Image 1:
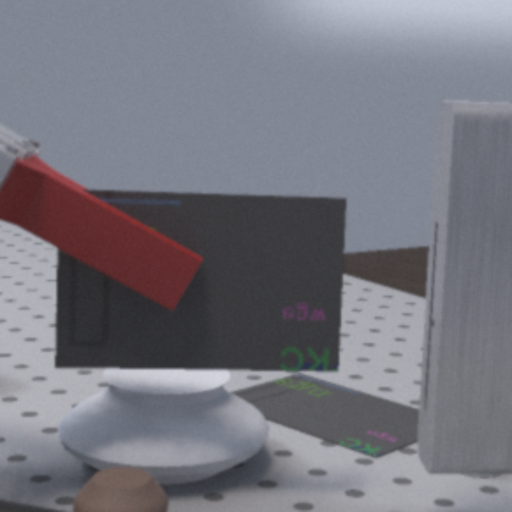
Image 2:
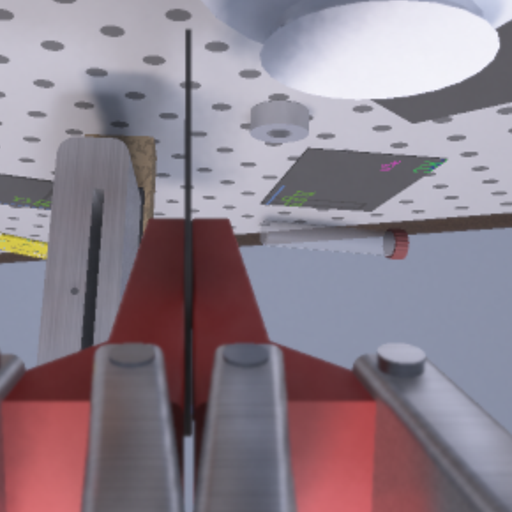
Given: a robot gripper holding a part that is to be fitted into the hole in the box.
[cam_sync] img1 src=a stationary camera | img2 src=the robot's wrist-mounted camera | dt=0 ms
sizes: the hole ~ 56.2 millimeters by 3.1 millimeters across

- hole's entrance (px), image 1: (430, 319)
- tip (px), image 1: (342, 285)
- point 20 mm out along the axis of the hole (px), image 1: (361, 318)
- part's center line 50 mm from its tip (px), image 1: (178, 281)
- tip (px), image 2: (190, 299)
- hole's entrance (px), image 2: (91, 291)
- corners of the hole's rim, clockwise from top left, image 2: (93, 188), (104, 188), (88, 404), (76, 404)
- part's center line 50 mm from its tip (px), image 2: (189, 263)
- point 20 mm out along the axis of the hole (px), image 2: (80, 280)
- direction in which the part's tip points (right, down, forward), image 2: [0.00, 0.31, 0.95]
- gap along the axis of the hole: 22 mm
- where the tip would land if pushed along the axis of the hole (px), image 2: (190, 310)
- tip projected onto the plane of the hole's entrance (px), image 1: (413, 287)
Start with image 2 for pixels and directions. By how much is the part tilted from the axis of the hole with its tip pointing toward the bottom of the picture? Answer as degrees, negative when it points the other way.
0
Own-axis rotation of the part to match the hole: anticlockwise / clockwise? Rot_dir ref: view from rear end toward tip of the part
clockwise
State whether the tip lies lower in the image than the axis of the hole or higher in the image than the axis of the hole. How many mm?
lower, 5 mm
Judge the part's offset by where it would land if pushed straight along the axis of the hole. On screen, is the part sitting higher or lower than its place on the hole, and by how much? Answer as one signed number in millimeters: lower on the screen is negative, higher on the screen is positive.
-5 mm
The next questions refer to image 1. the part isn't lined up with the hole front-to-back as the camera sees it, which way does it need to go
forward, toward the camera
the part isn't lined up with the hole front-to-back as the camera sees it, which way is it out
back, away from the camera
